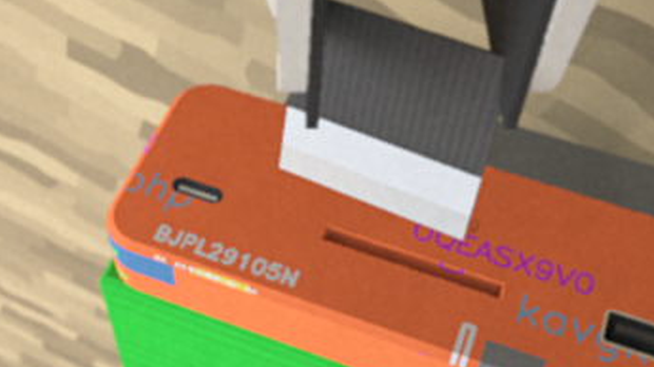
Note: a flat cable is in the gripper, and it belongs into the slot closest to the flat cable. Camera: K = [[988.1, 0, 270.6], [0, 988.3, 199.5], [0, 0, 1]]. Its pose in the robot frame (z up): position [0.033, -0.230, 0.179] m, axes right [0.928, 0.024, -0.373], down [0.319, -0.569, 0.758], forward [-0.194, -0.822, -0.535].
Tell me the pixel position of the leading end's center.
(369, 200)
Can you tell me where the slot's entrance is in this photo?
(411, 261)
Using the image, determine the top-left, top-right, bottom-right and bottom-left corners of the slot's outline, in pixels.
(328, 226), (503, 284), (499, 297), (322, 238)
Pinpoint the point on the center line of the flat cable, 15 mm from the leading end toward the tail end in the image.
(389, 106)
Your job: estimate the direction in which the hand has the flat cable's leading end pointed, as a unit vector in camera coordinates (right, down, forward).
[-0.10, 0.79, 0.61]
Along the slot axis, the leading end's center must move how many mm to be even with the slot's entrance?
21.2 mm
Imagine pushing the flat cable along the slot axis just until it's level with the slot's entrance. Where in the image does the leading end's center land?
(358, 281)
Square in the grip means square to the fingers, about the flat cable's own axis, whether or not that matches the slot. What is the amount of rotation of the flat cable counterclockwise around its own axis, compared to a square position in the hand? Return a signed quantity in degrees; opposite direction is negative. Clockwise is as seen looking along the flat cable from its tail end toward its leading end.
-28
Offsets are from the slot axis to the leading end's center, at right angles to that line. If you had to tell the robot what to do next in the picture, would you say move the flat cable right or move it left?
I'd say move it right.
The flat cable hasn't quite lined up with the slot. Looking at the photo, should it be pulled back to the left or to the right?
It should be pulled back to the right.
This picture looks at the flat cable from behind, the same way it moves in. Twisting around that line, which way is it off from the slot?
Clockwise.
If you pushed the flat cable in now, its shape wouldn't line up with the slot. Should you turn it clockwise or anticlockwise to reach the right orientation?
Turn it anticlockwise.
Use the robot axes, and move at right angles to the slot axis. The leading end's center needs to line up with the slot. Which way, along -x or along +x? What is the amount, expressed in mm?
6.5 mm +x
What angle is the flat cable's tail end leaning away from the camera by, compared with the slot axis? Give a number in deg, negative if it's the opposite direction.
18
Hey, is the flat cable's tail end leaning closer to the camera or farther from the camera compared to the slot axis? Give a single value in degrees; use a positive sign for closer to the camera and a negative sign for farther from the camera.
-18
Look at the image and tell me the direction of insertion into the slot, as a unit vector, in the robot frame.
[0.03, -1.00, 0.00]
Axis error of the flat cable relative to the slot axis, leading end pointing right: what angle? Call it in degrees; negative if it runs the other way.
-2
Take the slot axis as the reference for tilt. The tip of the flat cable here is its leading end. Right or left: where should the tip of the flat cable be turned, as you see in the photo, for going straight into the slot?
right
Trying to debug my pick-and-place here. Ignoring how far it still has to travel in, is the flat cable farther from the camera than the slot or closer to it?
Closer
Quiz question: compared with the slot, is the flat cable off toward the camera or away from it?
Toward it
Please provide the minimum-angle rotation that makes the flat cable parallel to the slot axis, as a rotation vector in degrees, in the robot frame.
[18, 0, -1]
